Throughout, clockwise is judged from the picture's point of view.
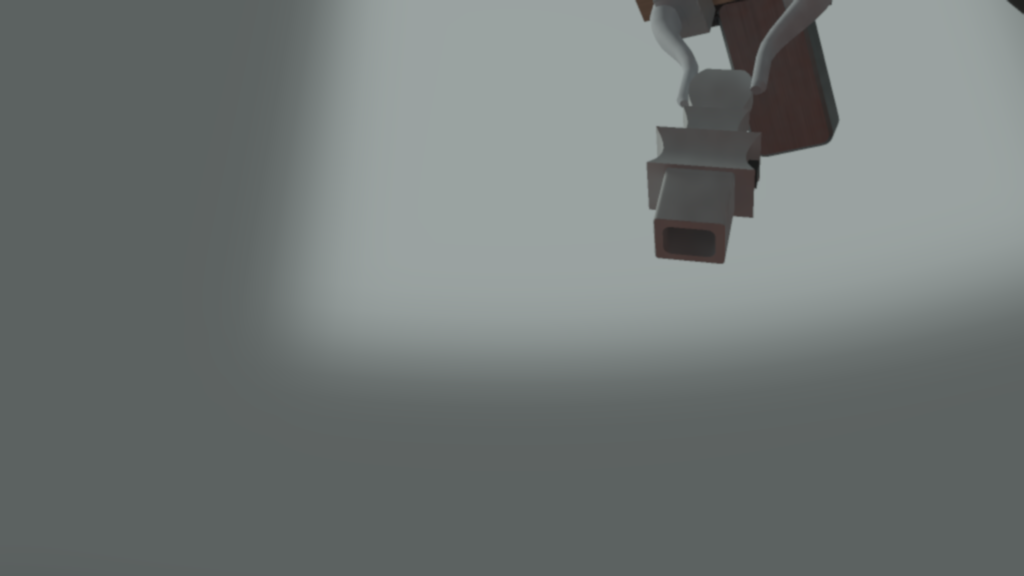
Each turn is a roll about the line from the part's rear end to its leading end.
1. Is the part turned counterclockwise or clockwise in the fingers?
clockwise
